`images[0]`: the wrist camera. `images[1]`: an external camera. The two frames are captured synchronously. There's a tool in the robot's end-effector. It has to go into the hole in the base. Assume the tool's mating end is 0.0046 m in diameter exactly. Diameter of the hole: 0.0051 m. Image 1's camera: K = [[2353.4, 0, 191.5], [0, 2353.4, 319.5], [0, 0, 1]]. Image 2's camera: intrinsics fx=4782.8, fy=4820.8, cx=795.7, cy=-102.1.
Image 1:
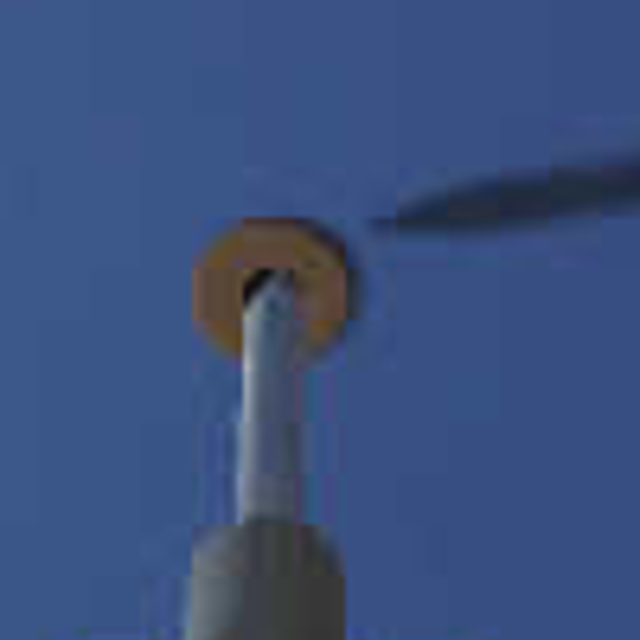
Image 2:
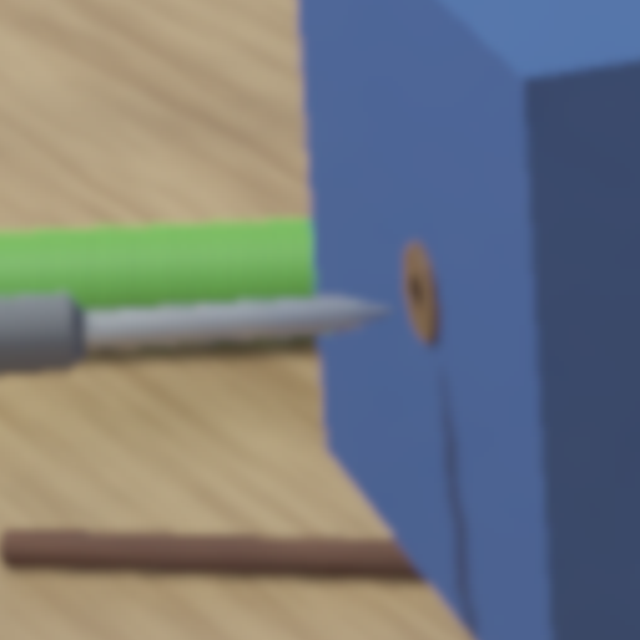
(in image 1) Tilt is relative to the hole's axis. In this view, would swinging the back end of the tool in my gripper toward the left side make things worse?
Yes

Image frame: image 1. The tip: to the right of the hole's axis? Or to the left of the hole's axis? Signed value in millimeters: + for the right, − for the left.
0.7

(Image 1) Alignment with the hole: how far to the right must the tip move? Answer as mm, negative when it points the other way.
-0.7

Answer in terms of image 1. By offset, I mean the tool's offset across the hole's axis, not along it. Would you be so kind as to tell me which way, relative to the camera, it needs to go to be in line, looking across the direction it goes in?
Away from the camera

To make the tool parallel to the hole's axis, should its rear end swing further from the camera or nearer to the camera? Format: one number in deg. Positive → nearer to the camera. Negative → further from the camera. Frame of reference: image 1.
7

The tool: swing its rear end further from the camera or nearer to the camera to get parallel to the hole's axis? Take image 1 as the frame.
Nearer
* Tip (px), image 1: [278, 272]
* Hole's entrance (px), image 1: [272, 297]
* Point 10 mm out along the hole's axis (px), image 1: [277, 343]
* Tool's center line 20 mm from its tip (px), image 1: [273, 404]
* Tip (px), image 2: [392, 311]
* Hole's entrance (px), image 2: [416, 293]
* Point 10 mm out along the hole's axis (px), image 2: [342, 306]
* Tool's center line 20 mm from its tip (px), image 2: [237, 321]
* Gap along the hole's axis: 4.5 mm
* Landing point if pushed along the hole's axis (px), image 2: [426, 305]
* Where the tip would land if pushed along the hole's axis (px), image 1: [275, 252]
